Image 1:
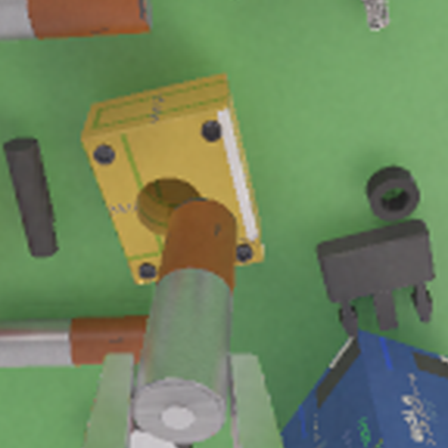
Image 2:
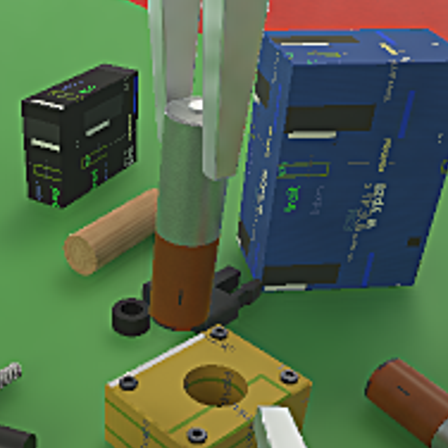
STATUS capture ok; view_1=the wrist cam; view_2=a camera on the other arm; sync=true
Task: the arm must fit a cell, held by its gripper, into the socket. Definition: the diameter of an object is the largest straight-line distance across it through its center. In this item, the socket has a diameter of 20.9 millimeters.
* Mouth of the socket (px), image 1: [169, 208]
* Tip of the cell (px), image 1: [202, 227]
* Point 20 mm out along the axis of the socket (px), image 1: [166, 246]
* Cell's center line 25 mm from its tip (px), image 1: [195, 285]
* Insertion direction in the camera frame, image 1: [0.02, -0.63, 0.78]
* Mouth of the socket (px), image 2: [215, 385]
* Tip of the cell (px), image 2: [178, 313]
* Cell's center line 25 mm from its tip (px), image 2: [186, 245]
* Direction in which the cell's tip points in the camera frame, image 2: [-0.03, 0.76, 0.65]
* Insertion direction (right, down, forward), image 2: [-0.01, 0.79, 0.61]
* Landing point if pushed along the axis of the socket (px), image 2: [174, 375]
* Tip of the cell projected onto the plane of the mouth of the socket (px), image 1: [204, 180]
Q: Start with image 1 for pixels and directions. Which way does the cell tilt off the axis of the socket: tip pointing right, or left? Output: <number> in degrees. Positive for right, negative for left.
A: 3
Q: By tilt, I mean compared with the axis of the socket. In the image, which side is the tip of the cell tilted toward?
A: Right
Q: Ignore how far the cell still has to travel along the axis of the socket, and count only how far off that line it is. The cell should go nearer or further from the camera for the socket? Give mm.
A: Further, 10 mm.
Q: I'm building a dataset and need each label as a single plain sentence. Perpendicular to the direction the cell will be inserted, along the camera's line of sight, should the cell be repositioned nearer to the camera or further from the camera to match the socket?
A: It should be repositioned further from the camera.
